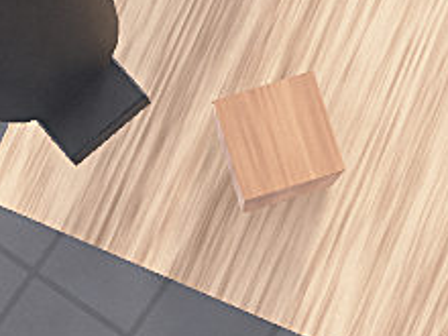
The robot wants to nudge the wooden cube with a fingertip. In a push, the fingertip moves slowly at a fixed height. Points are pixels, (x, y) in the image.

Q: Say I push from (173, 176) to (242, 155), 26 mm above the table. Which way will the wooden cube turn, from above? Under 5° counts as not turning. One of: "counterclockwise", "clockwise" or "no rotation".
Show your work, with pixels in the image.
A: In the image, it goes mostly right.
The center of mass is at (275, 146).
The push's line passes through the center of mass.
Pushing right, through the center of mass, slides it with almost no turn.
Answer: no rotation
